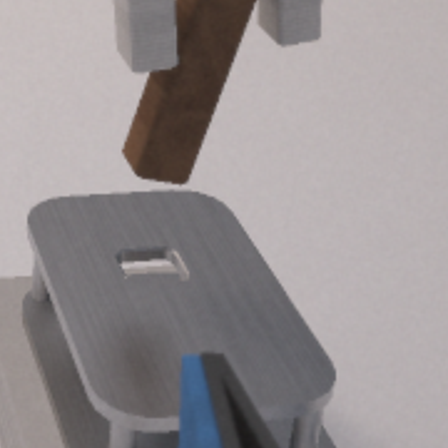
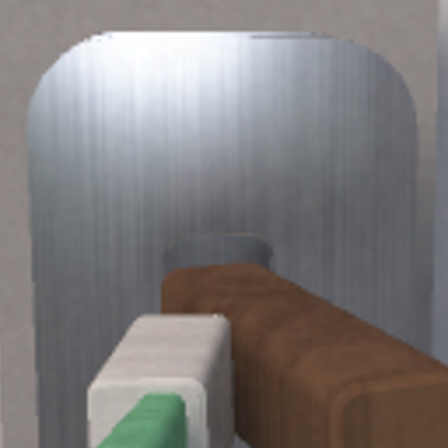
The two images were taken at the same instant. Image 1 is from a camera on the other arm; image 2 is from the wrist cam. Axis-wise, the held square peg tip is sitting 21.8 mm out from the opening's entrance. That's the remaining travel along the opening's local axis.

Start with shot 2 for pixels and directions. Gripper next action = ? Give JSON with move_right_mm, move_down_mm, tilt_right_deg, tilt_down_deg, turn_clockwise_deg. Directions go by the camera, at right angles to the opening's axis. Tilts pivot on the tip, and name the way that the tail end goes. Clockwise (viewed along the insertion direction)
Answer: {"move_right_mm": 1.4, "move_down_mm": 1.2, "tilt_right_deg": -14, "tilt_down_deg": 0, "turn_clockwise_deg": 1}
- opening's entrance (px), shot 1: [152, 265]
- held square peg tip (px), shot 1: [153, 169]
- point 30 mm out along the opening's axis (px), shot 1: [166, 134]
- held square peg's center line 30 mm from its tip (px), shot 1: [204, 31]
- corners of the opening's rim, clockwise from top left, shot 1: [115, 251], [172, 246], [190, 279], [131, 284]
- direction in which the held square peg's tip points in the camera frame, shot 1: [-0.30, 0.89, 0.34]
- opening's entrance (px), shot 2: [219, 289]
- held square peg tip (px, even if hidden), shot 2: [215, 319]
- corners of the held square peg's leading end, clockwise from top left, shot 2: [164, 274], [260, 265], [263, 362], [168, 373]
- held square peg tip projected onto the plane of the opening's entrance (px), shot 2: [207, 279]
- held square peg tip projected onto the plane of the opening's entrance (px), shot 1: [143, 262]
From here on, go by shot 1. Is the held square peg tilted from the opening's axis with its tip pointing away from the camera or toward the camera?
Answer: toward
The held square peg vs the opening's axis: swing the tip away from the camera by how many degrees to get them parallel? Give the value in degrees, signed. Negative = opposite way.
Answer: 5.2
